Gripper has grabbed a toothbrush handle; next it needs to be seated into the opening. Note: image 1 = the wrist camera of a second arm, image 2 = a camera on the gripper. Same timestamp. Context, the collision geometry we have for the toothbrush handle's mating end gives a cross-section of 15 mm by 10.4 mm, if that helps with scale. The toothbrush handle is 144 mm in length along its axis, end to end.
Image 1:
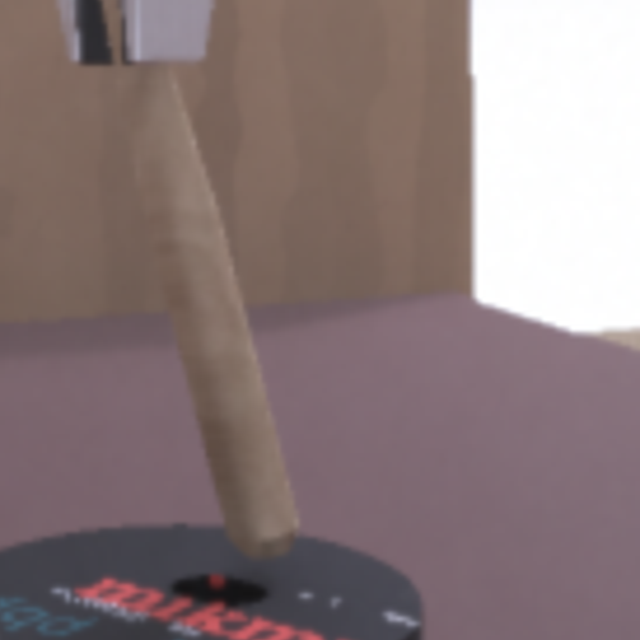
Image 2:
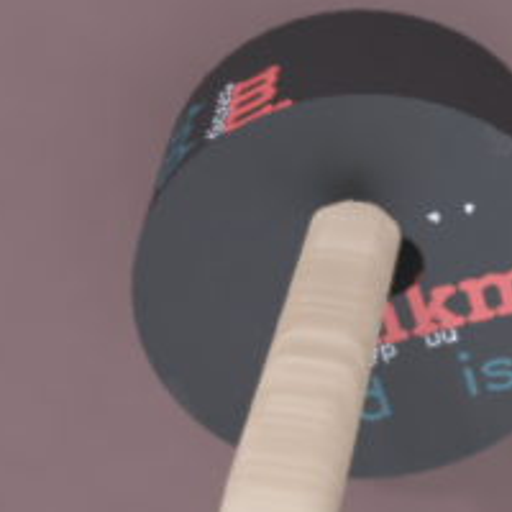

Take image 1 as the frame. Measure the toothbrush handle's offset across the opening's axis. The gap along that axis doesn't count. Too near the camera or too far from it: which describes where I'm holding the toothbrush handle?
Too far from it.

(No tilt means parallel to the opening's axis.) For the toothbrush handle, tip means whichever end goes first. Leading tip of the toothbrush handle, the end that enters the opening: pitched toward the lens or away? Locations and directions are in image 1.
Toward the lens

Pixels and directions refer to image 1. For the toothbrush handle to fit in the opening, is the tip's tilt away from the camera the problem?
No

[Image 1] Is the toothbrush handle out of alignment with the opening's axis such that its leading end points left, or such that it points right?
Right

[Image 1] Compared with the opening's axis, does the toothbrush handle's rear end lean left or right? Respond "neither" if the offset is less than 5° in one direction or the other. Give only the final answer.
Left

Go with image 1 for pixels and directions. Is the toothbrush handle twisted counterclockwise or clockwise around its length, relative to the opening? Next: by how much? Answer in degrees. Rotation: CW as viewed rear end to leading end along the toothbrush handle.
Clockwise, 19°
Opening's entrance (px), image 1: (219, 590)
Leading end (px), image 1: (268, 552)
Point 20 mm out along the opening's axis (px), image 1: (216, 476)
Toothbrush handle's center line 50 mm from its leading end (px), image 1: (197, 277)
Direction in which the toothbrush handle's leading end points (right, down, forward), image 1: [0.25, 0.97, 0.04]
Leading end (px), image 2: (359, 217)
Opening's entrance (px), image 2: (374, 268)
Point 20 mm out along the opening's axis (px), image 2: (377, 335)
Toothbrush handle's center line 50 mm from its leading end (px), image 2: (297, 445)
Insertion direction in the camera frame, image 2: [0.01, -0.55, 0.84]
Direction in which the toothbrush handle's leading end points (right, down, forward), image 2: [0.19, -0.66, 0.73]
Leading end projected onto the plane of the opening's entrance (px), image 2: (359, 206)
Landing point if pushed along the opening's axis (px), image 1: (269, 572)

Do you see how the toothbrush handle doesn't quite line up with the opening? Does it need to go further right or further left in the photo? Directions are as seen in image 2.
It needs to go further right.
